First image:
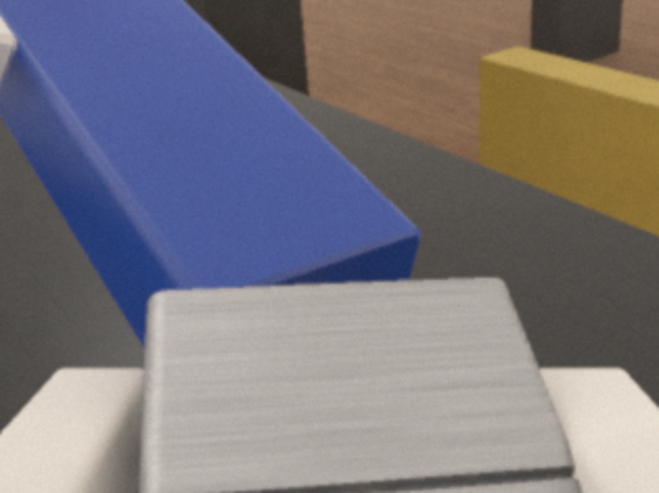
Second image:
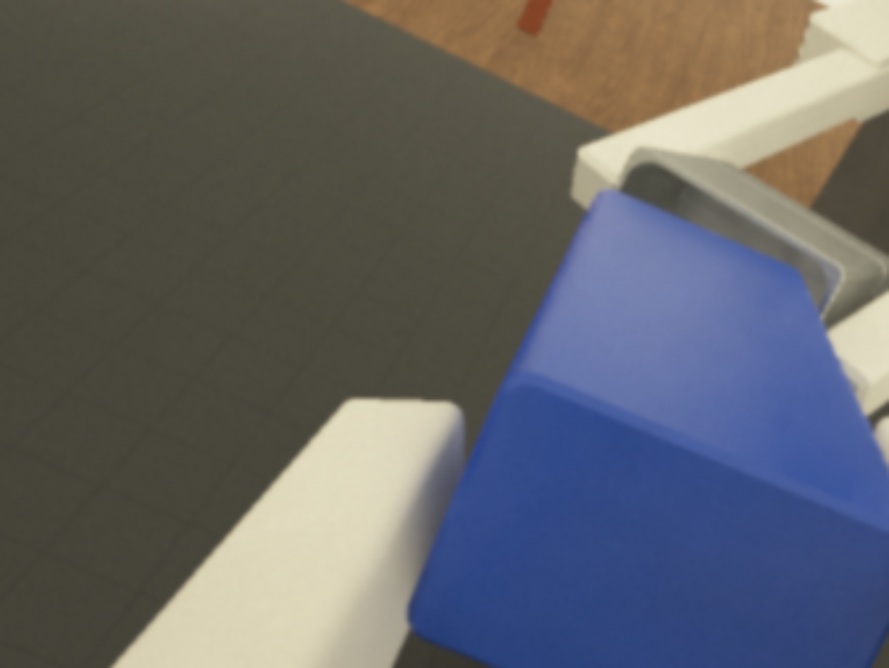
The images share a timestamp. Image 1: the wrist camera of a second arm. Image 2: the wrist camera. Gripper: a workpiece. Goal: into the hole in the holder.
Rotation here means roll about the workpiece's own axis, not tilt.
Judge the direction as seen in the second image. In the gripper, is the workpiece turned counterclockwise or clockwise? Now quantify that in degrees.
22° clockwise

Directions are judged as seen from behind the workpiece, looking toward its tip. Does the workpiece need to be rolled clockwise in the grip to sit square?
no

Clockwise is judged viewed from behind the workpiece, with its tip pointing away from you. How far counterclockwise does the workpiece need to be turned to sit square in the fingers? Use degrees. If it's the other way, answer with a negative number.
+22

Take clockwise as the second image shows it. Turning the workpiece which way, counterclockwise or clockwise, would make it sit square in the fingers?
counterclockwise
